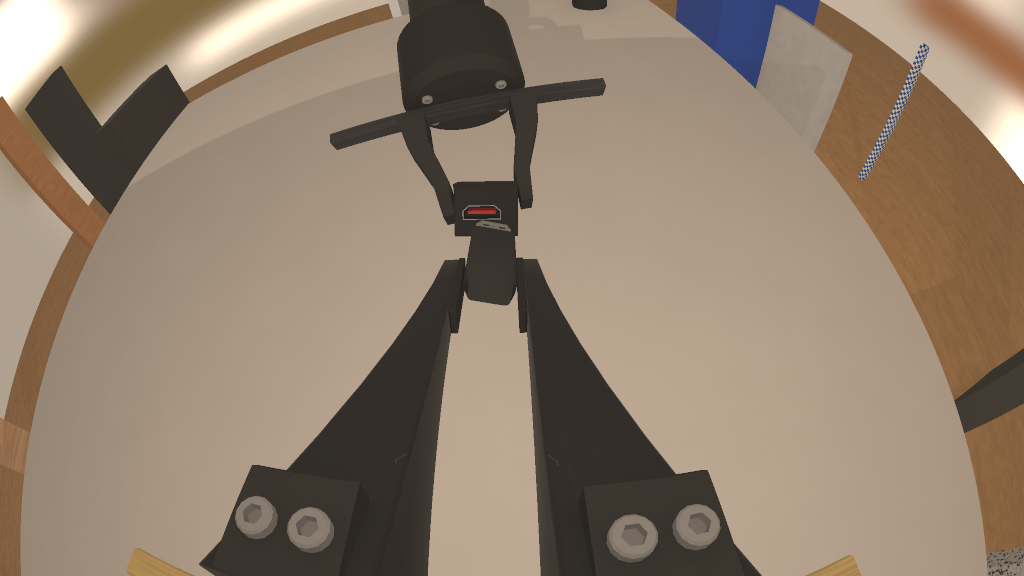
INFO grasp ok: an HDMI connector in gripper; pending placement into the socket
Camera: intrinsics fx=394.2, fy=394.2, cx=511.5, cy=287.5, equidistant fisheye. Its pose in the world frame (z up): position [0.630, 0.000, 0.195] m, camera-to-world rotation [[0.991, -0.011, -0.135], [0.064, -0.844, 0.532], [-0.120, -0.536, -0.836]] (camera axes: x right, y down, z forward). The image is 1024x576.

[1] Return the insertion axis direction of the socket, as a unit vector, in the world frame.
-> [-0.13, 0.77, -0.62]

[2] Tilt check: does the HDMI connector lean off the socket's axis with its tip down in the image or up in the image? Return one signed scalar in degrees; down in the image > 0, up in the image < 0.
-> -13

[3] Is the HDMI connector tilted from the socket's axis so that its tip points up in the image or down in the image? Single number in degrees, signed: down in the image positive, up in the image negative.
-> -13

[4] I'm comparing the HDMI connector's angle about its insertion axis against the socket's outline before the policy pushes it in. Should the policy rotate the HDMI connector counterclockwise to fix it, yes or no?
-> Yes.

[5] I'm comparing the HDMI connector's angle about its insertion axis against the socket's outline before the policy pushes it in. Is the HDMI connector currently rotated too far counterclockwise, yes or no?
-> No.

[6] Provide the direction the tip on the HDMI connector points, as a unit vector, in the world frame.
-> [-0.13, 0.90, -0.42]

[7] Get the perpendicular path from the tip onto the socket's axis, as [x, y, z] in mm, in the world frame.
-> [-4.4, 3.3, 5.1]

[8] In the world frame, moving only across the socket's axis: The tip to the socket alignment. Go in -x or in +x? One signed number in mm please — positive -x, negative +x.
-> 4

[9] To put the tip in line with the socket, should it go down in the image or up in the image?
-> up

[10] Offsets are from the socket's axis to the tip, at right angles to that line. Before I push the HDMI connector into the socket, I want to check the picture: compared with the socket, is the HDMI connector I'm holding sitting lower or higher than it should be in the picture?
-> lower

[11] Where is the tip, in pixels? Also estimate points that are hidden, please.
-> (493, 227)

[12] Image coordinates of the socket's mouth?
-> (481, 212)

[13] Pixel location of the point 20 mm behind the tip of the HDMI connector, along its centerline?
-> (492, 249)

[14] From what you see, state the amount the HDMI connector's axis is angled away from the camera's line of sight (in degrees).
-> 23

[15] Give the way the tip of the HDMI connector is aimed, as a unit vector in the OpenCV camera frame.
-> [-0.02, -0.53, 0.85]

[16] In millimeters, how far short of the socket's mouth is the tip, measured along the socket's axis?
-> Hard to tell when looking along the axis: roughly 0 to 5 mm. A side view would help.

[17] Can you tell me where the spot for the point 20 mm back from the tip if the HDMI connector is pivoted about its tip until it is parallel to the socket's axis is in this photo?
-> (490, 237)
